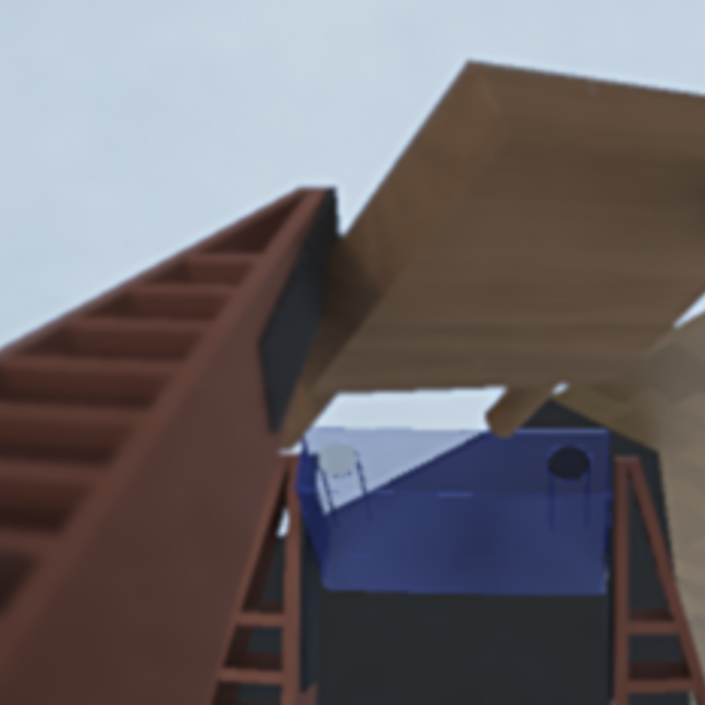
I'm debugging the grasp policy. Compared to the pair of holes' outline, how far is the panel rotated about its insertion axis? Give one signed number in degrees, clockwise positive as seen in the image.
-26°
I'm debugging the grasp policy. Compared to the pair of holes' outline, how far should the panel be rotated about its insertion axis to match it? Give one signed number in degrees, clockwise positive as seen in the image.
26°
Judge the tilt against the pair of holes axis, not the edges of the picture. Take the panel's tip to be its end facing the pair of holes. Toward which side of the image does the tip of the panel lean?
Left
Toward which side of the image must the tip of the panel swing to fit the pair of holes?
Right
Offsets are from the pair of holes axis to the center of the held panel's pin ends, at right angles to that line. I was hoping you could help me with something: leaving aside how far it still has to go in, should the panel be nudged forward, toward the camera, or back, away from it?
back
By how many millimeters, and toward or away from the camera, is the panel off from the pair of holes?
7 mm toward the camera.
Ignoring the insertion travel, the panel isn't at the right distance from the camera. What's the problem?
It's too close to the camera.
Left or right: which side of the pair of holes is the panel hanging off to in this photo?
left
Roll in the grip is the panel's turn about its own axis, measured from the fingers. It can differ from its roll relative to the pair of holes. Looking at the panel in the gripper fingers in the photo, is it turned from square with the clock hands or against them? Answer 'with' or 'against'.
against
